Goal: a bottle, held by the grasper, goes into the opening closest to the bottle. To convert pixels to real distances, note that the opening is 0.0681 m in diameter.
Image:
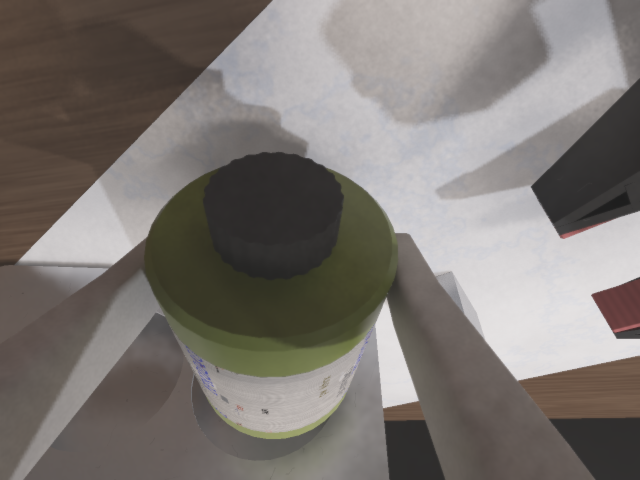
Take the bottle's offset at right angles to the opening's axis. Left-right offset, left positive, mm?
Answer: -6.9 mm
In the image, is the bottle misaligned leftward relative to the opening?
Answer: No
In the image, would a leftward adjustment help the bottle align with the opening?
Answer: Yes
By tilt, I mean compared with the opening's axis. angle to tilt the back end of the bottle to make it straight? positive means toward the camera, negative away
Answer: -3.1°
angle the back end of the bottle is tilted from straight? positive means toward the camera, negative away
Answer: +3.1°
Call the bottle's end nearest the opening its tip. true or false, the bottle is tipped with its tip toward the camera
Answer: false
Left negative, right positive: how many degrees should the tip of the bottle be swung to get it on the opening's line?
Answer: 3.0°
